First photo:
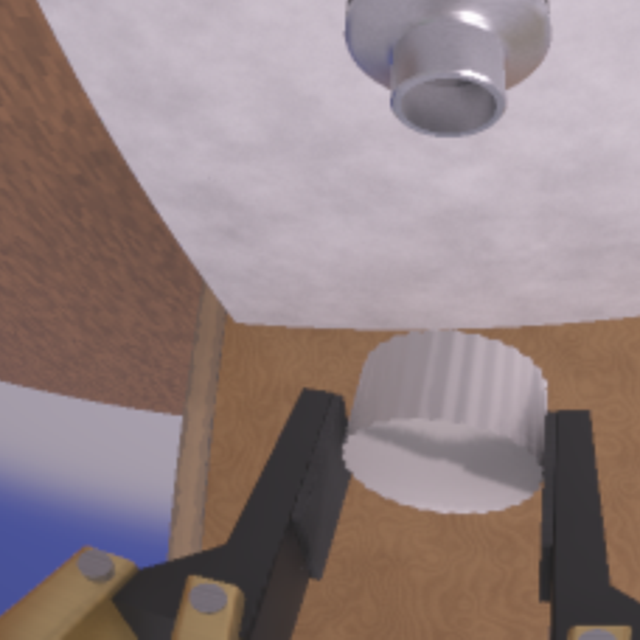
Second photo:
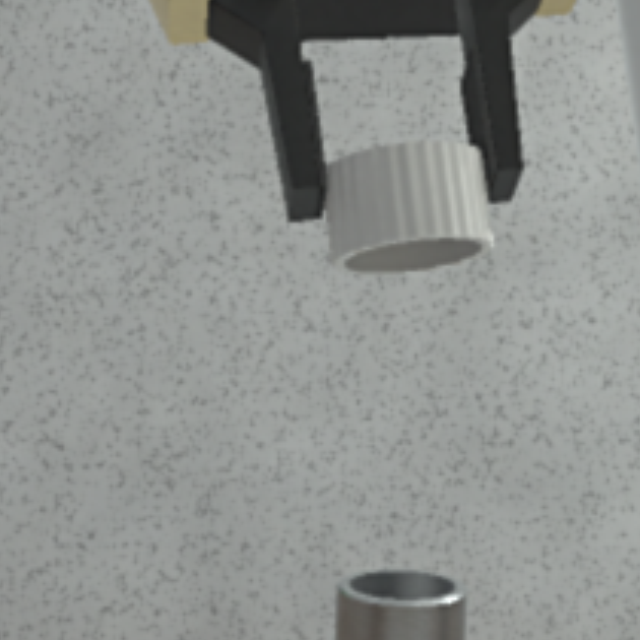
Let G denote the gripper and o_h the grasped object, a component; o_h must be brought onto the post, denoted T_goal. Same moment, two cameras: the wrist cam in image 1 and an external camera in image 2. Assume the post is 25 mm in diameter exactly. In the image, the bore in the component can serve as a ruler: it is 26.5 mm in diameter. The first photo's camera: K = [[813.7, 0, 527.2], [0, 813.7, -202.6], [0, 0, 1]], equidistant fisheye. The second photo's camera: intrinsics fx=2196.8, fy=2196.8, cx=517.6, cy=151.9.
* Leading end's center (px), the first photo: [454, 385]
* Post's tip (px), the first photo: [448, 107]
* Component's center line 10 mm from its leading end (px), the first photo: [447, 431]
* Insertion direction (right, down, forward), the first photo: [-0.07, -0.53, 0.84]
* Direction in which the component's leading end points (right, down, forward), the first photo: [0.04, -0.21, 0.98]
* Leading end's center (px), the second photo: [413, 256]
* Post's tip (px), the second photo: [402, 585]
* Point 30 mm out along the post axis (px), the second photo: [408, 429]
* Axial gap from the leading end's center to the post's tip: 62.6 mm
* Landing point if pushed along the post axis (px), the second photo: [400, 582]
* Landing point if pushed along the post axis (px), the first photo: [448, 101]
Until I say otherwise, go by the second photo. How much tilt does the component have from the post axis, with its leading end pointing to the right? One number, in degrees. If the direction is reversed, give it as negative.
+9
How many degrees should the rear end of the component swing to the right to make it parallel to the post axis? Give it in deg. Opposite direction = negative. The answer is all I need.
+9
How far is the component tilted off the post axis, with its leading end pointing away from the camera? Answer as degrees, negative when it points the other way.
-19
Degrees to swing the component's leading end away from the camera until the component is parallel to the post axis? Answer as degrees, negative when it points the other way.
+19
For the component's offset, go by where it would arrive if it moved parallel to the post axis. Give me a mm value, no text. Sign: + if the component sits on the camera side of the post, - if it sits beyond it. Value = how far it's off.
-1.9
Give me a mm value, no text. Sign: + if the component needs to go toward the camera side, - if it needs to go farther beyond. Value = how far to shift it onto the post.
1.9
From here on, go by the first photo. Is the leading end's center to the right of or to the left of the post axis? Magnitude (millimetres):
0.1 mm left
